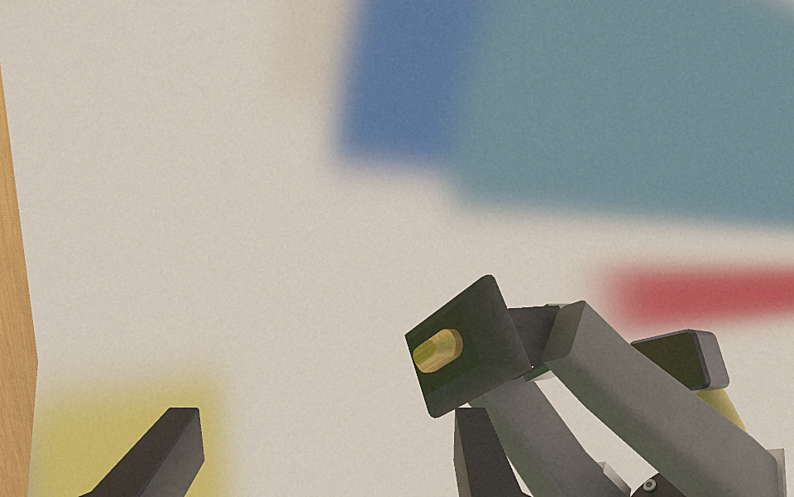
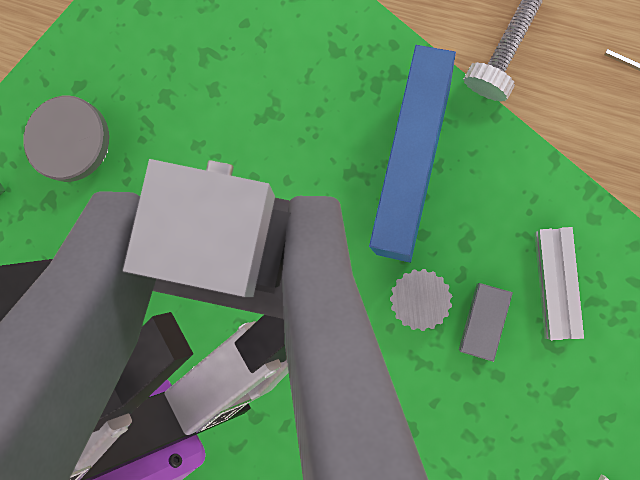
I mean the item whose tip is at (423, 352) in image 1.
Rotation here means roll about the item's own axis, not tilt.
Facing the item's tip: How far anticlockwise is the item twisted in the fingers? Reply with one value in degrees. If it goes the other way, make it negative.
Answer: 11
